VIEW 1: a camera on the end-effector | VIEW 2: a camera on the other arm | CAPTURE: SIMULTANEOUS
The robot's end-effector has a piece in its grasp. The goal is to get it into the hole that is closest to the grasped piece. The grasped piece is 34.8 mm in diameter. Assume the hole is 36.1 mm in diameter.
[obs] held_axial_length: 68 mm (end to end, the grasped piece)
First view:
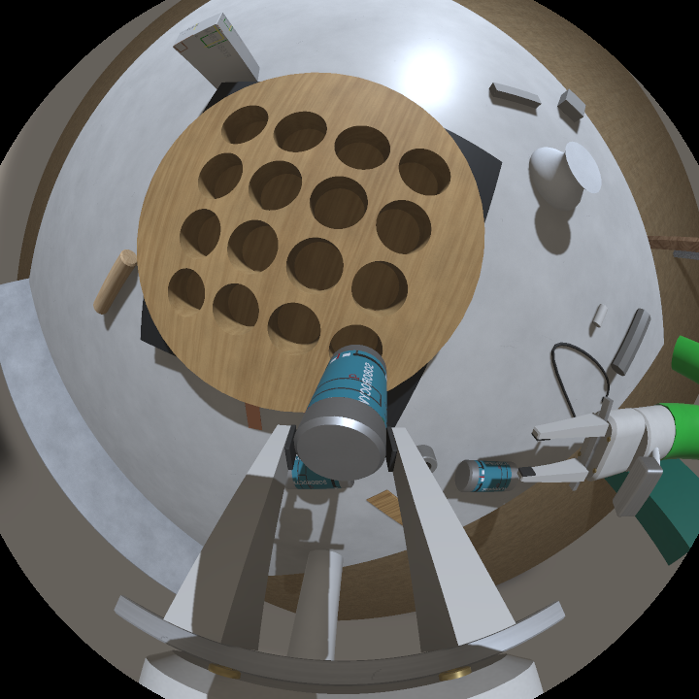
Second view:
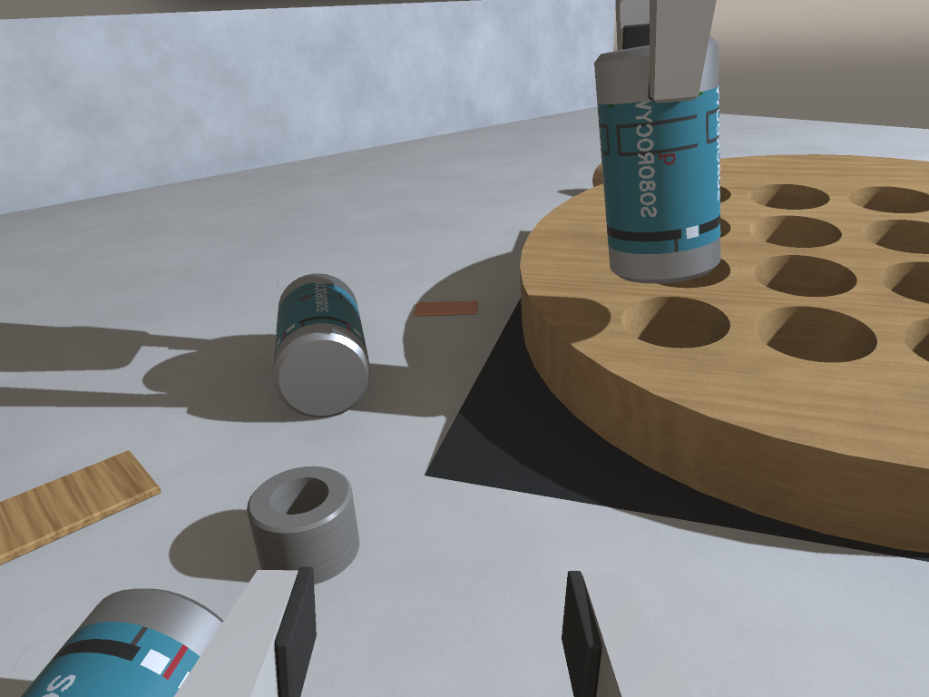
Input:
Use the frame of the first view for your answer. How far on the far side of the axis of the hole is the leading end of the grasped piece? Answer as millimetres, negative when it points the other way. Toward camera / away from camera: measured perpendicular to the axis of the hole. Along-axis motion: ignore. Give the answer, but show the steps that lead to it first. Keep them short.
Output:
The first view: leading end at (357, 370), hole at (355, 351)
The second view: leading end at (664, 267), hole at (674, 320)
Let g be the gap along the axis, d the offset away from the first view's camera, and s the offset to the right in the first view
s ≈ -0.5 mm
In the first view it looks 11.6 mm out along the axis: 0.33 g + 0.94 d = 11.6
In the second view it looks 17.0 mm out along the axis: 0.87 g - 0.21 d - 0.44 s = 17.0
Solving: g = 20.5 mm, d = 5.1 mm
Answer: 5.1
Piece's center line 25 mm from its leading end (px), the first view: (352, 393)
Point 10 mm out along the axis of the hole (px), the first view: (356, 356)
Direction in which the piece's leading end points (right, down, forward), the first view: [0.13, -0.39, 0.91]
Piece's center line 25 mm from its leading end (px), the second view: (660, 192)
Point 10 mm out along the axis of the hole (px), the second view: (677, 294)
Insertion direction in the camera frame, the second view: [0.08, 0.85, 0.52]
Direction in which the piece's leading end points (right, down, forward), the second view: [0.16, 0.91, 0.38]
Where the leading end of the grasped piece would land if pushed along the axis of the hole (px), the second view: (659, 322)
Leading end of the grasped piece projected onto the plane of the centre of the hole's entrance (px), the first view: (355, 358)
